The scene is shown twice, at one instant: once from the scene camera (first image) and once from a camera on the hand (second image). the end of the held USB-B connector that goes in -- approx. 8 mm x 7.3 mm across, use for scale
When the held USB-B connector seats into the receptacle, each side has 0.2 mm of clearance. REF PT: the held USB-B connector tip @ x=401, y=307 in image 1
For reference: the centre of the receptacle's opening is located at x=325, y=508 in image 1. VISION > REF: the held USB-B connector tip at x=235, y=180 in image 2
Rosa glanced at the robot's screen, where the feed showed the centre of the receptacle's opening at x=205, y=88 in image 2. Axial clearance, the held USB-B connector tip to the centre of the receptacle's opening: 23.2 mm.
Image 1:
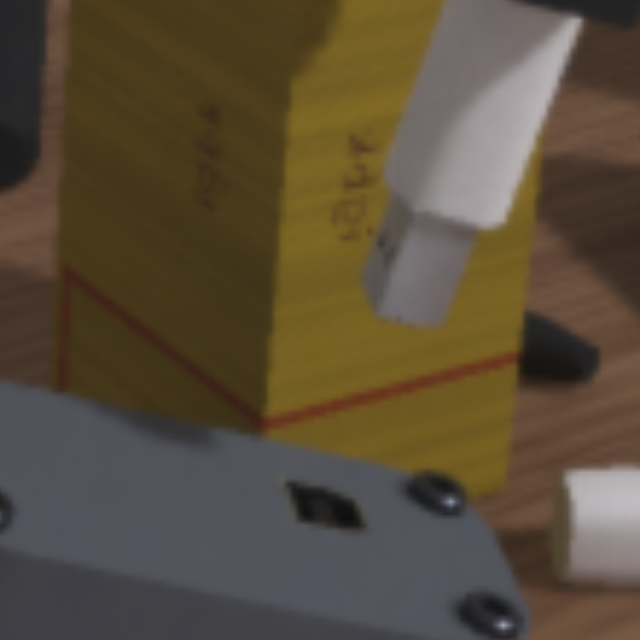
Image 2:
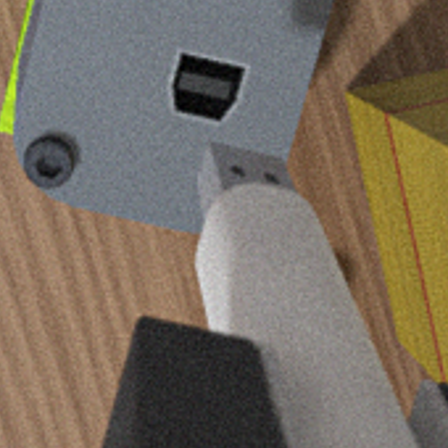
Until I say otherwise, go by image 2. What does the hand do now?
It's lined up and straight, so push it straight in.
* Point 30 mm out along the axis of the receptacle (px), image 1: x=424, y=247
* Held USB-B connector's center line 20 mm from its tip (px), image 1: x=469, y=127
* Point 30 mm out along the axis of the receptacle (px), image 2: x=246, y=214
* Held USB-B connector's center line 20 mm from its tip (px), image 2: x=272, y=292
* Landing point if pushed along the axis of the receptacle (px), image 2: x=206, y=87
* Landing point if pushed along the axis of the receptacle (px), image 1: x=325, y=507
